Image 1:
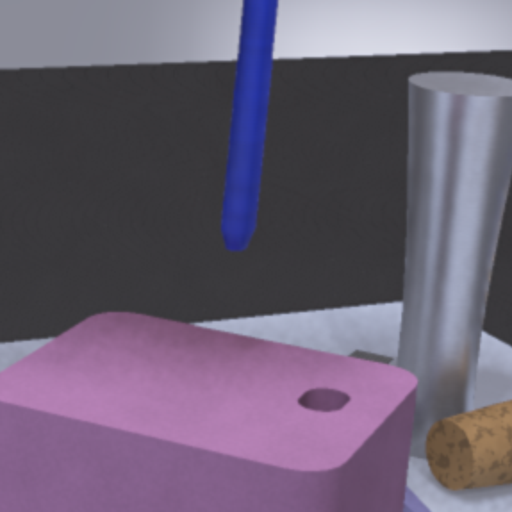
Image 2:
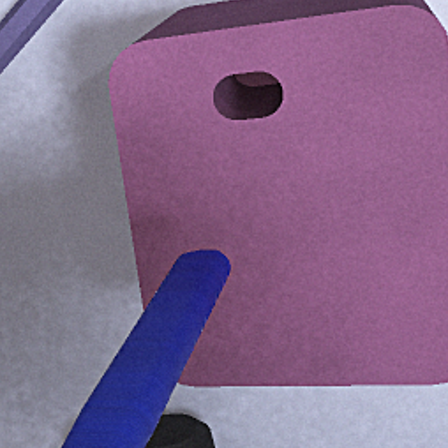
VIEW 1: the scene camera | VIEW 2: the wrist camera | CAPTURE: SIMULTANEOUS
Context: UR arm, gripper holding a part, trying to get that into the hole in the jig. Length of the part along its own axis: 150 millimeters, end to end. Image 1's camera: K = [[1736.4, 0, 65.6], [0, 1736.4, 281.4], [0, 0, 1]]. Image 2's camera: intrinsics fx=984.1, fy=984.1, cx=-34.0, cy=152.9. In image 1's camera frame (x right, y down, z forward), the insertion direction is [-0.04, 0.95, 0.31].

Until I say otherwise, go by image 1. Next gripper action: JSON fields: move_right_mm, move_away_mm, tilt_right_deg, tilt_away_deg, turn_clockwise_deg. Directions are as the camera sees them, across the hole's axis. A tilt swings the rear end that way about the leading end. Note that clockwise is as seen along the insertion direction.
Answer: {"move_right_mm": 19.0, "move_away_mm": -14.1, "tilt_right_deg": -1, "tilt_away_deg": -4, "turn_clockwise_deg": 1}
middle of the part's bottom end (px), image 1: (236, 247)
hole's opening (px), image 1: (324, 399)
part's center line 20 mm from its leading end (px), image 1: (246, 145)
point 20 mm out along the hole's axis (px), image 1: (333, 298)
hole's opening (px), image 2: (247, 96)
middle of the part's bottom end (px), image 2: (207, 258)
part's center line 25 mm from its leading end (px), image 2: (174, 317)
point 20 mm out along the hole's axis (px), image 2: (236, 119)
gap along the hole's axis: 24.1 mm
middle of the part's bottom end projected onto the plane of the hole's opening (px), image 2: (223, 215)
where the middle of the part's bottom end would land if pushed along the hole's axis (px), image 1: (227, 364)
